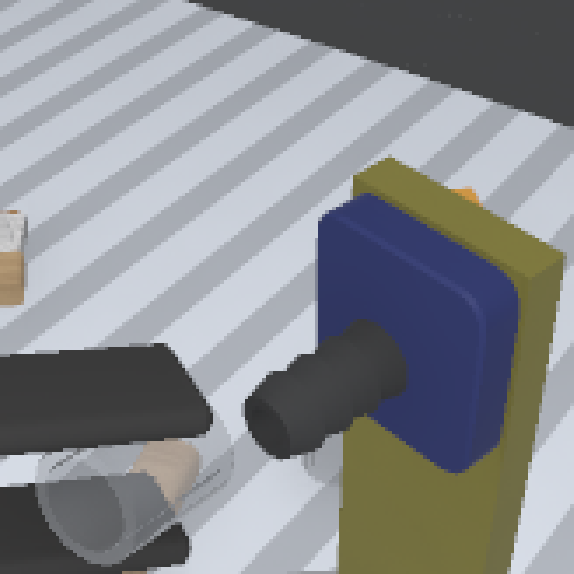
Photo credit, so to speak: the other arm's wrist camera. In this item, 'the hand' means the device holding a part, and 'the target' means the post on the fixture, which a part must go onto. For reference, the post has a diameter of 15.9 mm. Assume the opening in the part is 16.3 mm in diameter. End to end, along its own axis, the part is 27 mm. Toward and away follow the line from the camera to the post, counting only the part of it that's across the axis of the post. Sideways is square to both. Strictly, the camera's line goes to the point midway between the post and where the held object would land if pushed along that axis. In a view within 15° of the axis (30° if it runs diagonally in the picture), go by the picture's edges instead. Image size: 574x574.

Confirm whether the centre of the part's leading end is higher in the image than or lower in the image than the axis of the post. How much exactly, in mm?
Higher, 5.5 mm

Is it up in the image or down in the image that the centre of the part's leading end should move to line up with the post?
Down

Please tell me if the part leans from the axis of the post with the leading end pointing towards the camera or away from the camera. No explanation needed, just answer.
Away

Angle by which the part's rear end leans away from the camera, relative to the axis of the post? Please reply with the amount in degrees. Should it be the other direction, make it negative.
-20

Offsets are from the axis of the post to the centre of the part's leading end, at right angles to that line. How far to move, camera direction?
9.3 mm toward the camera.

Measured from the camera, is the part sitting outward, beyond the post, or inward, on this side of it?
Outward
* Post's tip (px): (266, 428)
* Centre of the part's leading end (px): (185, 441)
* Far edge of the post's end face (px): (252, 436)
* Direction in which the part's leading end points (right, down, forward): [0.58, -0.27, 0.77]
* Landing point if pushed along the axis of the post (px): (229, 414)
